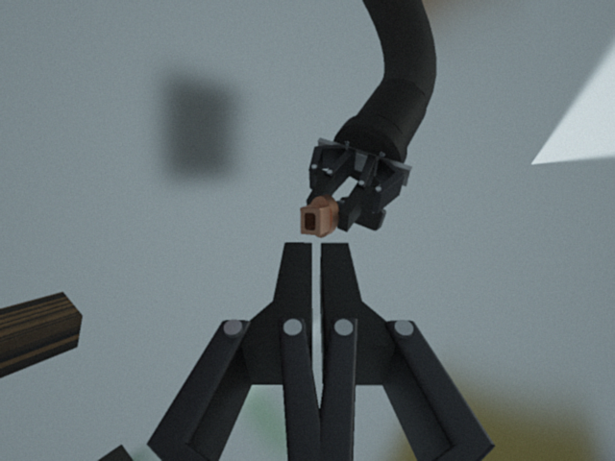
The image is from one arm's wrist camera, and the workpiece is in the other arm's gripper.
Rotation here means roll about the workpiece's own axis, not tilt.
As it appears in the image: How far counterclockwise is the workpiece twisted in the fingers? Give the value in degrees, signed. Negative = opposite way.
17
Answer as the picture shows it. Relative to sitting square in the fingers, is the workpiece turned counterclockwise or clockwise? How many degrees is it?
counterclockwise, 17°
